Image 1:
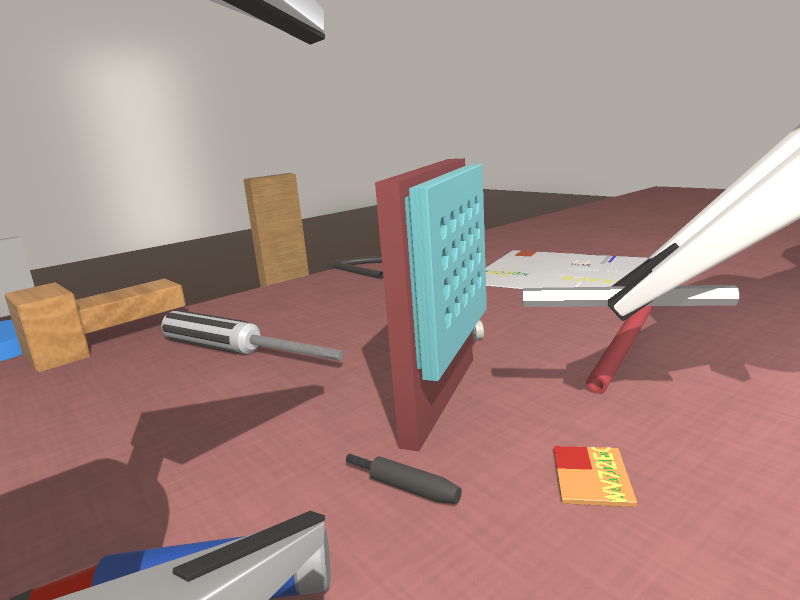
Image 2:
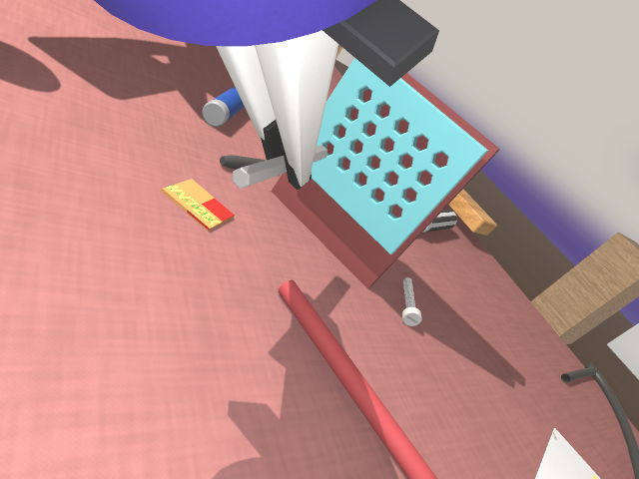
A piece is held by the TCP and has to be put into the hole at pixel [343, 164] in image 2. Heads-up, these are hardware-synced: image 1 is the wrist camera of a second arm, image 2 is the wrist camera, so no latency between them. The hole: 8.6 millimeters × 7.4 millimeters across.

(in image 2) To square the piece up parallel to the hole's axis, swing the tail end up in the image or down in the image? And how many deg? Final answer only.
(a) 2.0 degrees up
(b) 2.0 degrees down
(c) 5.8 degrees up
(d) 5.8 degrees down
c
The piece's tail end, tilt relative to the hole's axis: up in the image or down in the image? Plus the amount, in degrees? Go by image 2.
Down, 5.8 degrees
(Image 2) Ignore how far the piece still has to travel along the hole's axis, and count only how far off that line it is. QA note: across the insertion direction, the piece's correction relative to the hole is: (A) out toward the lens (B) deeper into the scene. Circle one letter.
B
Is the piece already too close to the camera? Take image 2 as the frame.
Yes
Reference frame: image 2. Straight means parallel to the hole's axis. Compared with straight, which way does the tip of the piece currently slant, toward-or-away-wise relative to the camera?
Away from the camera
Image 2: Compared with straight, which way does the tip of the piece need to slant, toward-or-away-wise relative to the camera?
Toward the camera
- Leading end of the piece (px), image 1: (522, 297)
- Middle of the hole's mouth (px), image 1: (457, 306)
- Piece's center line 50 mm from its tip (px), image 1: (658, 295)
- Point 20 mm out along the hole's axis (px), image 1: (504, 308)
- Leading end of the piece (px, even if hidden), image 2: (321, 152)
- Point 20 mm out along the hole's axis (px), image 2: (326, 165)
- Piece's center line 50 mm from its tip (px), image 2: (275, 167)
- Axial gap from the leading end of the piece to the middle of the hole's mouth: 28.0 mm
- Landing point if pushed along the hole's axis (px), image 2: (345, 151)
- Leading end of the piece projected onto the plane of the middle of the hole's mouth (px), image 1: (454, 294)
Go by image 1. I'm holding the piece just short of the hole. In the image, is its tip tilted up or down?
Down
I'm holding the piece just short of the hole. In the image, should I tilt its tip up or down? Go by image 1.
Up
